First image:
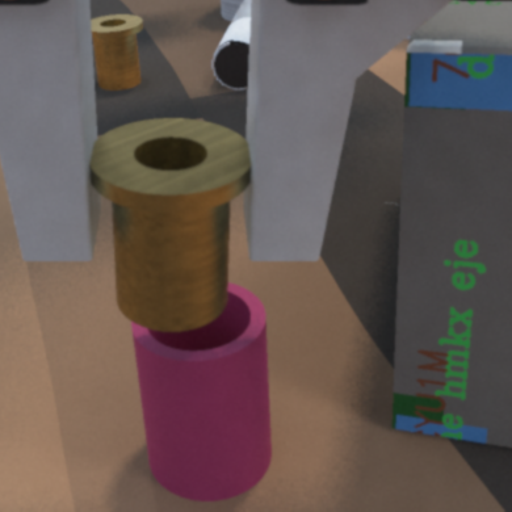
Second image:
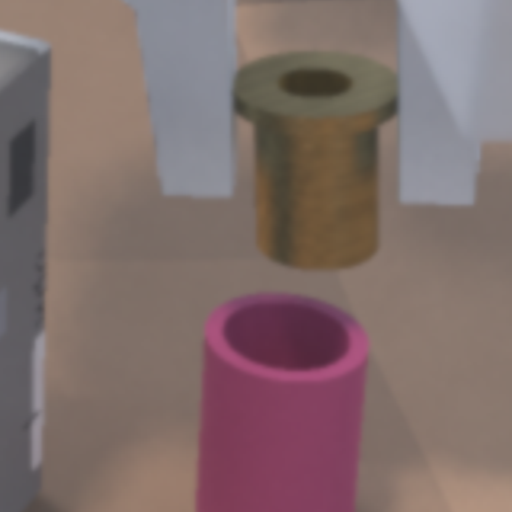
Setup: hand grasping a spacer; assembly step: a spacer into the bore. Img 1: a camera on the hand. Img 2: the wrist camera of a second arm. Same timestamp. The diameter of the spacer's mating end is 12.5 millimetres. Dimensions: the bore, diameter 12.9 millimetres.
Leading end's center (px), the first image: (172, 295)
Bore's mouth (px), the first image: (198, 317)
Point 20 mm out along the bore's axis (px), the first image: (185, 171)
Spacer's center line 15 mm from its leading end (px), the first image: (170, 178)
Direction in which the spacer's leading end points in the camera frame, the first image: [0.00, 0.88, 0.47]
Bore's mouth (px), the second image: (286, 335)
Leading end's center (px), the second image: (317, 242)
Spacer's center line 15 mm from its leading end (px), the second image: (315, 110)
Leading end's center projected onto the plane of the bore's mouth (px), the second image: (312, 306)
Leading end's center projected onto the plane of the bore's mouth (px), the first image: (177, 350)

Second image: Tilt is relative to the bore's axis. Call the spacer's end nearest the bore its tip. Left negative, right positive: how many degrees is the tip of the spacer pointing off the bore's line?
4.4°

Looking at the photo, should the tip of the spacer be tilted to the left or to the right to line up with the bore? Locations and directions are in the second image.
To the left.

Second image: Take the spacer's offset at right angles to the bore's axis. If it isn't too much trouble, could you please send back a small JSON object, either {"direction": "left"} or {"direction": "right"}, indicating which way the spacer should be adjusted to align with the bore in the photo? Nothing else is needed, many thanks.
{"direction": "left"}

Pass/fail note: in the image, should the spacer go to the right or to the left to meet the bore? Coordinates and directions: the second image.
To the left

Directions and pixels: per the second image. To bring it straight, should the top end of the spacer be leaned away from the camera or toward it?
Lean it 2.3 degrees toward the camera.

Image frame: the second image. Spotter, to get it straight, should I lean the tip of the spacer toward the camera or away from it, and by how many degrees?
Away from the camera, 2.3°

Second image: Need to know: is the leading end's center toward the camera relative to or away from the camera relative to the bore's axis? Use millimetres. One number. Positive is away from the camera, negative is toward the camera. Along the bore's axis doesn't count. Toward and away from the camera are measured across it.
6.2

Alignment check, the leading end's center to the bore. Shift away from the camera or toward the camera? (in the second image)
Toward

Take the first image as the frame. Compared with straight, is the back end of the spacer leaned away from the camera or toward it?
Toward the camera

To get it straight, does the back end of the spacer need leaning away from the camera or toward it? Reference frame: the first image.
Away from the camera

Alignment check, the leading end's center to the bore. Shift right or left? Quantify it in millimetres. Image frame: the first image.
Right, 2.8 mm

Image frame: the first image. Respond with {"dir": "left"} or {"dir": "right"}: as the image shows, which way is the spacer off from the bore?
{"dir": "left"}
